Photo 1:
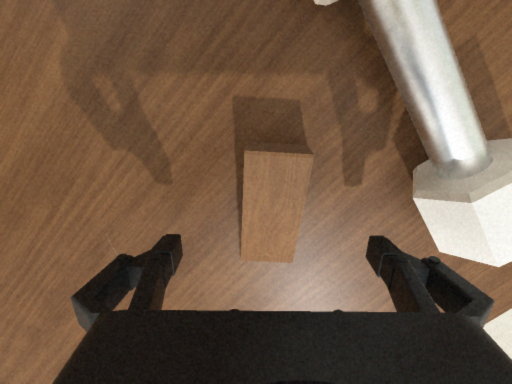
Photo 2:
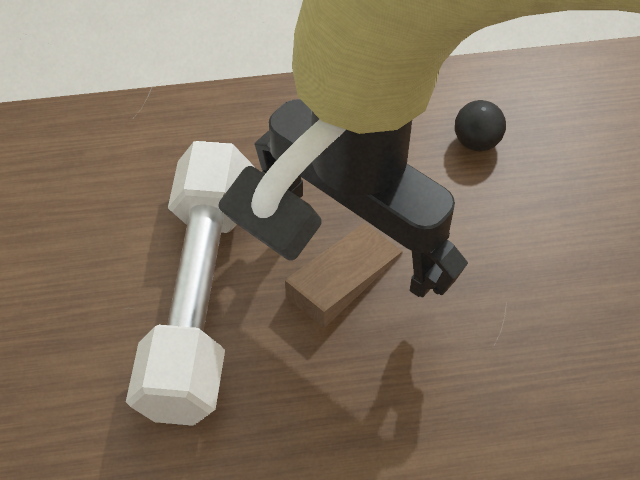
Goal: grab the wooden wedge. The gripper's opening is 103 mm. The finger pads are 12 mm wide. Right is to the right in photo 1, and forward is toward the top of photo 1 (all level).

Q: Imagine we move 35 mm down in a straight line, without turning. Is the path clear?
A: No.
